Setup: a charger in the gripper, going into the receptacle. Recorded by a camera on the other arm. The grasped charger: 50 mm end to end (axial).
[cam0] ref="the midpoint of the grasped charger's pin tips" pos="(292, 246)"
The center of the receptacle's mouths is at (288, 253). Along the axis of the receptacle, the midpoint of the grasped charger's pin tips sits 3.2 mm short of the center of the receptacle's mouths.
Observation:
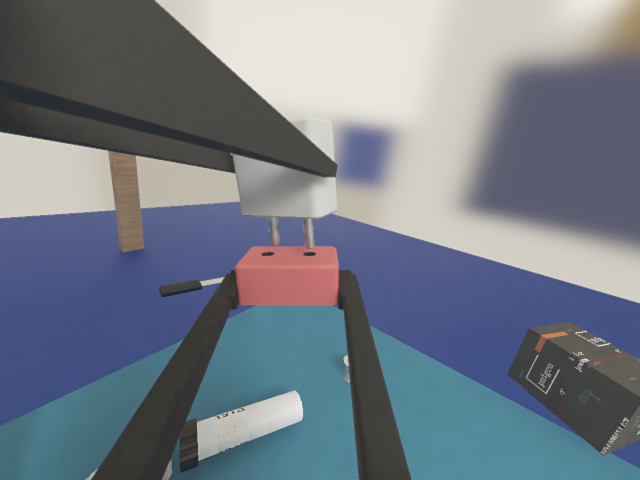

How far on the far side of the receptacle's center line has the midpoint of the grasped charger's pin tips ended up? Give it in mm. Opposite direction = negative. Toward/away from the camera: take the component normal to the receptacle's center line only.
+1.4
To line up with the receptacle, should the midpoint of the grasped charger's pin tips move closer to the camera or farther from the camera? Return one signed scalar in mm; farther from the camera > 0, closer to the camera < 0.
-1.4
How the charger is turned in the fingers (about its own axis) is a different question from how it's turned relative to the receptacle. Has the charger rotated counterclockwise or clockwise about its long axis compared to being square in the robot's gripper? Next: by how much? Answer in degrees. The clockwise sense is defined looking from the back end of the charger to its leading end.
counterclockwise, 12°
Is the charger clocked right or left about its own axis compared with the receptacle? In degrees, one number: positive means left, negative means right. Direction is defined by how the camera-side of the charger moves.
+28
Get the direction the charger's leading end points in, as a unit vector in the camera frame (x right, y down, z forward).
[0.07, 0.96, 0.28]
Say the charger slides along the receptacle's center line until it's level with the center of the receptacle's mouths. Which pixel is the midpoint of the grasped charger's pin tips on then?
(292, 252)
